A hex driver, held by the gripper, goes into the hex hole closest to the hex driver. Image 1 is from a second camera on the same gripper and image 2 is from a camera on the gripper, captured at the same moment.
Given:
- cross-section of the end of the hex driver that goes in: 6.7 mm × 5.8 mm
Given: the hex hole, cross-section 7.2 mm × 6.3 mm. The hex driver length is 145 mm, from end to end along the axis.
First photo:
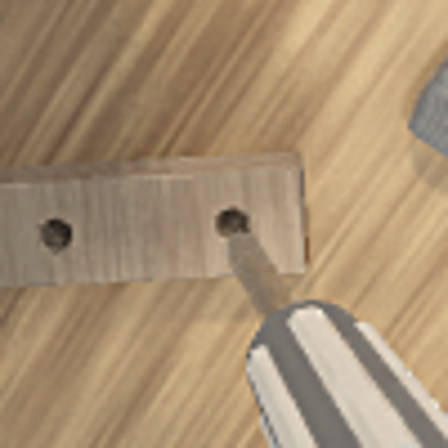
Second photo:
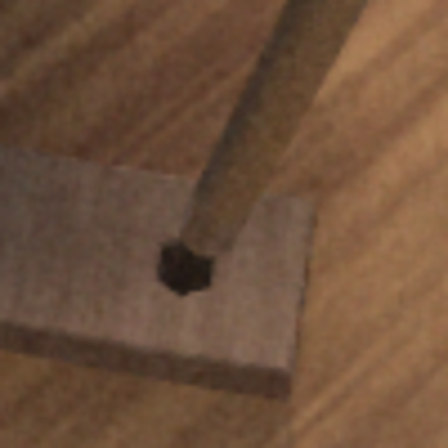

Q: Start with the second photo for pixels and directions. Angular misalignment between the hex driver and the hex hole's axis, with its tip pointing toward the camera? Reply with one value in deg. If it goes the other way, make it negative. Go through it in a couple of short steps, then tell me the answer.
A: Tip at (205, 234)
30 mm back along its center line: (271, 107)
If it were straight, that would be at (199, 128)
The difference has a component of 22.1 px away from the camera
At about 9.29 px/mm, that's 22.1 / 9.29 = 2.4 mm
Its tail end leans asin(2.4 / 30) = 5° that way, so its tip points toward the camera
So: 5
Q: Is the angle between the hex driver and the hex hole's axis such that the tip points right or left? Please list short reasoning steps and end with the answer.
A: Tip at (205, 234)
30 mm back along its center line: (271, 107)
If it were straight, that would be at (199, 128)
The difference has a component of 73.3 px right
At about 10.2 px/mm, that's 73.3 / 10.2 = 7.2 mm
Its tail end leans asin(7.2 / 30) = 14° that way, so its tip points left
So: left
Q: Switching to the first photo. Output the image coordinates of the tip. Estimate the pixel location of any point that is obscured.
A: (240, 246)
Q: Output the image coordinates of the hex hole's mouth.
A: (233, 226)
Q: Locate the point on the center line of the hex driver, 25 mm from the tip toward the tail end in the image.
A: (257, 274)
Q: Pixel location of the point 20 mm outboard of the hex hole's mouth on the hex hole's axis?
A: (222, 262)
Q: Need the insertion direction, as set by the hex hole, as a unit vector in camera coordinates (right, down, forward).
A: [-0.10, -0.34, 0.93]
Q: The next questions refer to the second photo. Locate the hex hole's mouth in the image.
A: (184, 266)
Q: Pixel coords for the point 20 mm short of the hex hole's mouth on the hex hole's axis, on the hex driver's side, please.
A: (179, 204)
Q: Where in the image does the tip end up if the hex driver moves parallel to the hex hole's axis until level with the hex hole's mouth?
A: (207, 270)
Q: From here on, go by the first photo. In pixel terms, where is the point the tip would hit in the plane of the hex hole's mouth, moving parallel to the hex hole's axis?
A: (246, 225)
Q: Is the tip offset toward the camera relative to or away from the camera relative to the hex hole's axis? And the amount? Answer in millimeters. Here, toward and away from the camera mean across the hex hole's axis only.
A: 0.9 mm toward
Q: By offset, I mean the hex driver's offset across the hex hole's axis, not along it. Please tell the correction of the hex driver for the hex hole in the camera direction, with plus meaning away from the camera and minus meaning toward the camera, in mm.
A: +0.9 mm
